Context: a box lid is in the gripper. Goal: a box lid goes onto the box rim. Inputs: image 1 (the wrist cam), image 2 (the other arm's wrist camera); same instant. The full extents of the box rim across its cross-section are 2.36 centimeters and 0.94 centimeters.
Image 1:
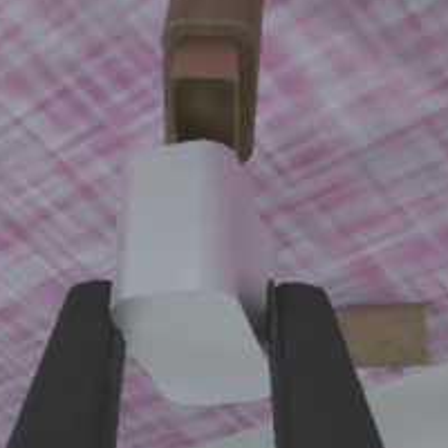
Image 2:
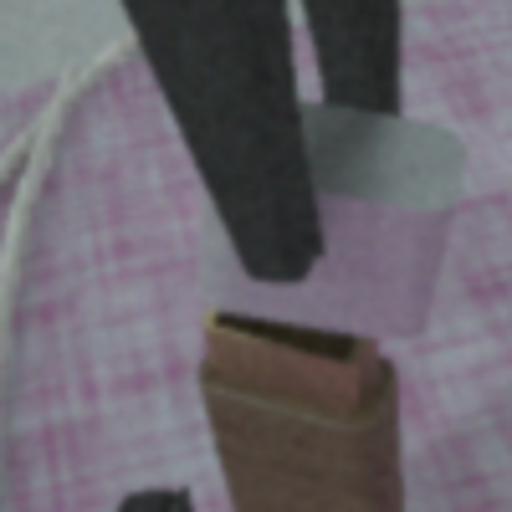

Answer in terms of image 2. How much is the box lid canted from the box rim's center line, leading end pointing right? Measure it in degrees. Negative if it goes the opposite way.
-11
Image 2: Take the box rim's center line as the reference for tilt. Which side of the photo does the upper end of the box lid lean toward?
The right.
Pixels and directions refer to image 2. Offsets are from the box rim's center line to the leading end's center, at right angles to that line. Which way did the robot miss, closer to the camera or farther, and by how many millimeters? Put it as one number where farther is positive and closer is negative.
-2.1 mm
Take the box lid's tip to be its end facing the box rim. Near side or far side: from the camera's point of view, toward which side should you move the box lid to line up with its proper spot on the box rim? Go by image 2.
Far side
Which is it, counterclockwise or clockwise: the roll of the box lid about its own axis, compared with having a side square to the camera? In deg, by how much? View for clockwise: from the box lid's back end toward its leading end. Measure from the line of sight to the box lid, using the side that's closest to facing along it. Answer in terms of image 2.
2 deg clockwise
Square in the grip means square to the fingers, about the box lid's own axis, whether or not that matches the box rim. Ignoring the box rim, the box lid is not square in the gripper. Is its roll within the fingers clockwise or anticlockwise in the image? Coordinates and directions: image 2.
Anticlockwise
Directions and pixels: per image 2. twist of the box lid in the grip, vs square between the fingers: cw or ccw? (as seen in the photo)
ccw
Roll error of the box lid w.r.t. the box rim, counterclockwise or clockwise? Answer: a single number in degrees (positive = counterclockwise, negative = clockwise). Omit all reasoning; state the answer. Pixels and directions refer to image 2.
15
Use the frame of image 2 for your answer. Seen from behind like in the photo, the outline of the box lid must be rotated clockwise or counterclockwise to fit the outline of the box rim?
clockwise
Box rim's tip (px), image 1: (203, 142)
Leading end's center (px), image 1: (199, 209)
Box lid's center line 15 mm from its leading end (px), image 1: (198, 299)
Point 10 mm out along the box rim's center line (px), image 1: (197, 187)
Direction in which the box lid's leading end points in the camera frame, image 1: [0.05, -0.78, 0.63]
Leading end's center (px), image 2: (315, 282)
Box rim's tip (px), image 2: (288, 321)
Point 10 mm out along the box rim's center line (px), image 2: (280, 271)
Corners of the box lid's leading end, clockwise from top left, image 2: (214, 220), (433, 259), (424, 348), (189, 306)
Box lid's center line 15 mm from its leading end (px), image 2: (329, 198)
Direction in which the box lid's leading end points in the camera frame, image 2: [-0.20, 0.64, 0.75]
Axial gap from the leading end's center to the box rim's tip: 9.3 mm
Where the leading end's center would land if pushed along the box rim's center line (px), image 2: (321, 328)
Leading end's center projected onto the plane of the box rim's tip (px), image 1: (205, 167)
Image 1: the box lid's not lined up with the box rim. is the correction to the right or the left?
to the left
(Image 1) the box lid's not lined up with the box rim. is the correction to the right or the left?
to the left
